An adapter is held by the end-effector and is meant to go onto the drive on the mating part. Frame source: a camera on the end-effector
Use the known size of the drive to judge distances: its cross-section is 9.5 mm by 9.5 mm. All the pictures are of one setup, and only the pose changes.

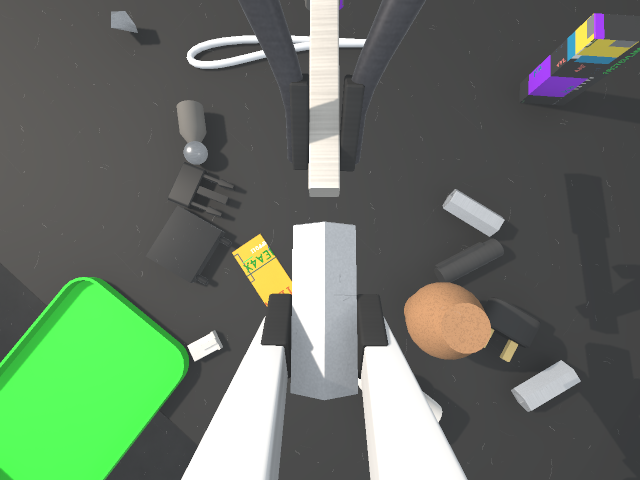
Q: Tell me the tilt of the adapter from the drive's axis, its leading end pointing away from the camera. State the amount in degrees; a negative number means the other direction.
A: 0.0
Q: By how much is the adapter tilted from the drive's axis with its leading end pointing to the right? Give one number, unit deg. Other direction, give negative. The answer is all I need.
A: 0.0
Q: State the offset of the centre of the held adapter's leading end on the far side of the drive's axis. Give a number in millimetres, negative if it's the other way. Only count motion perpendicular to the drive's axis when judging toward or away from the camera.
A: 0

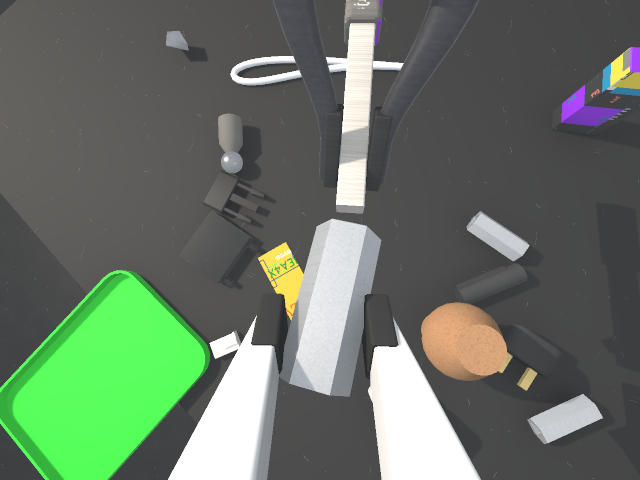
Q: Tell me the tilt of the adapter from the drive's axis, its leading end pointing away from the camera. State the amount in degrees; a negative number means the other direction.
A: 8.5
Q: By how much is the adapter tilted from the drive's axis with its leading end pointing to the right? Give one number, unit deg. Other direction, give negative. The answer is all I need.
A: 8.8
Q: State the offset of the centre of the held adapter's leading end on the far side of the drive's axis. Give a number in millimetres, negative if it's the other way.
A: -7

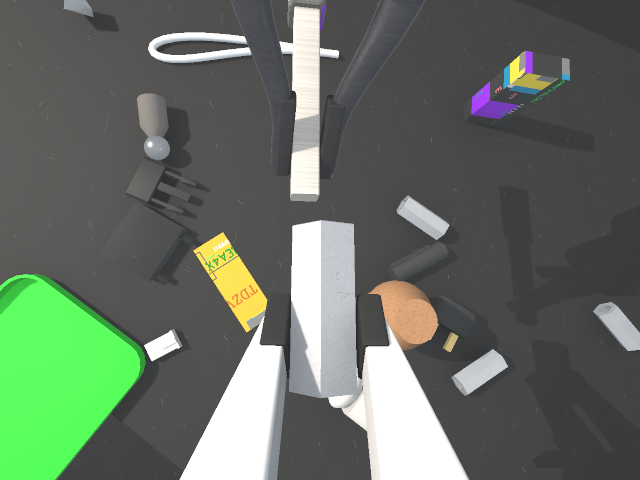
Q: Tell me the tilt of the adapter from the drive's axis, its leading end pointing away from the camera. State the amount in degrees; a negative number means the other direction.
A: 3.5
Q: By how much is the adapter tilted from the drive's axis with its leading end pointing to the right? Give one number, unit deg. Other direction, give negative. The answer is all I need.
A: 0.1
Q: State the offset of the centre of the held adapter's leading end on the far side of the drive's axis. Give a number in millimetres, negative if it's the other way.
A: -10

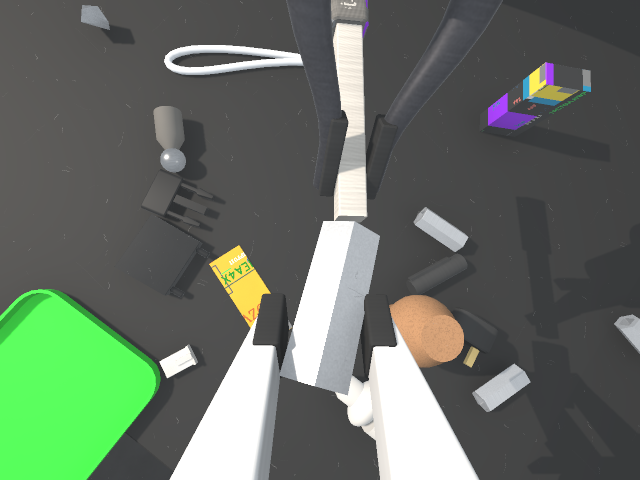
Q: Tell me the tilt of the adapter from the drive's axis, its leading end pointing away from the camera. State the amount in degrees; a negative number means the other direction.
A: 15.7
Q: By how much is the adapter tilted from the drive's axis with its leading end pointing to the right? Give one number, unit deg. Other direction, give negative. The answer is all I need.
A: 13.2
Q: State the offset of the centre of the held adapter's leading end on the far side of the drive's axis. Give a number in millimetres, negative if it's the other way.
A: -1

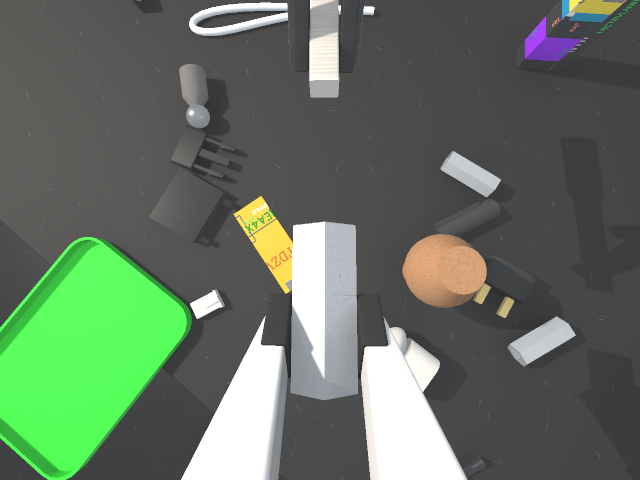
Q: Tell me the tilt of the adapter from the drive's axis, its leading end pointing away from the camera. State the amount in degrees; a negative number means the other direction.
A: 0.0
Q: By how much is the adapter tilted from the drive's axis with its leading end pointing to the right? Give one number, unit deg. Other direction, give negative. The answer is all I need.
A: 0.0
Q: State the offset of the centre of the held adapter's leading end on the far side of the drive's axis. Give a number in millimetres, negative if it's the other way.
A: 0

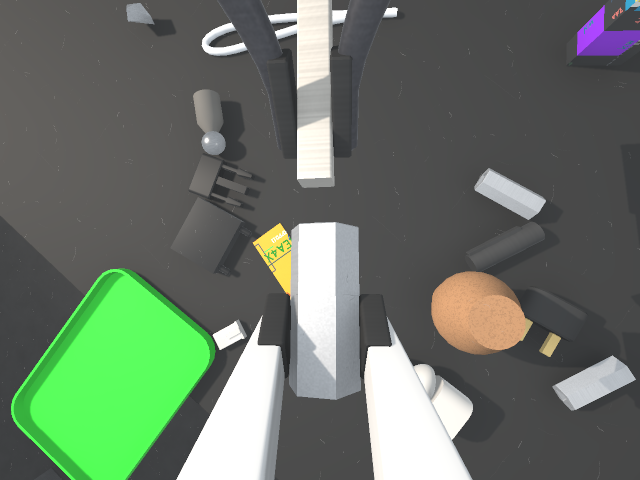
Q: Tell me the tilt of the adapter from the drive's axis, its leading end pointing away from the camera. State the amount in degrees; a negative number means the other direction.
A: 2.7
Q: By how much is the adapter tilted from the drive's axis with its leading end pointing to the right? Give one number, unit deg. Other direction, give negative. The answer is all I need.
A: 0.5
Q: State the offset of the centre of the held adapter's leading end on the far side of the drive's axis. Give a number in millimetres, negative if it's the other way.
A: 10

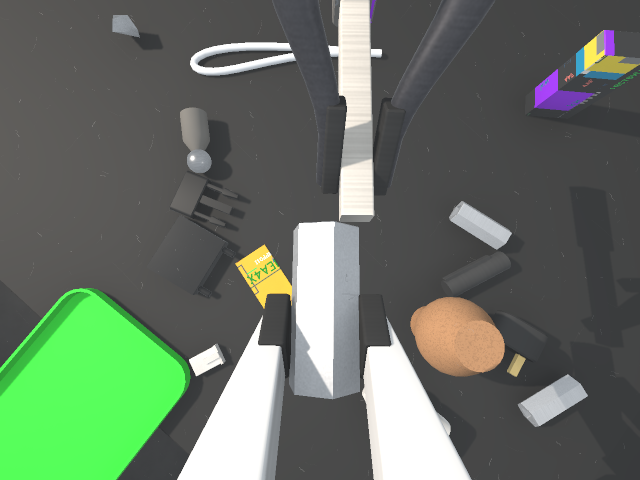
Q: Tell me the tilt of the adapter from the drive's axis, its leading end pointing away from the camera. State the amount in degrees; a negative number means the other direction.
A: 1.2
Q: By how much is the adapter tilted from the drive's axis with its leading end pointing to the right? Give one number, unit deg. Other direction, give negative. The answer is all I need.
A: 0.4
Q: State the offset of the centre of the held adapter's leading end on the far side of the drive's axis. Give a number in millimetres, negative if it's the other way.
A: 4

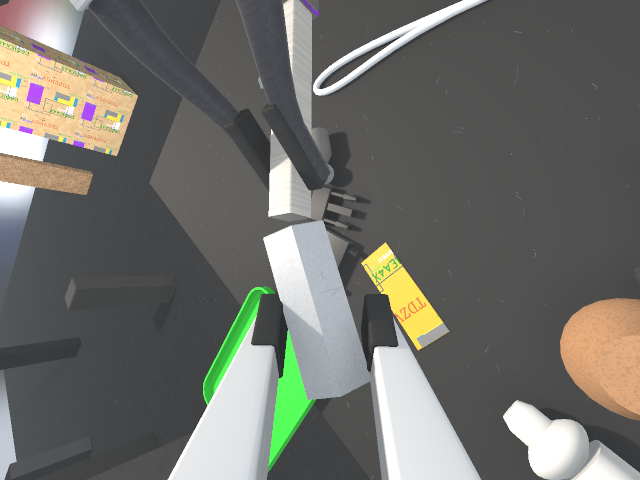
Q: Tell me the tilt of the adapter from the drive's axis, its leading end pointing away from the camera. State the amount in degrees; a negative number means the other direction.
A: 1.9
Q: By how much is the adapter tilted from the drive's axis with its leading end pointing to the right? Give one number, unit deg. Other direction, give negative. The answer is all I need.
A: -16.6
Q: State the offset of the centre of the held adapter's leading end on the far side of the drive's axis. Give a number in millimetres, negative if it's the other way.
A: 2
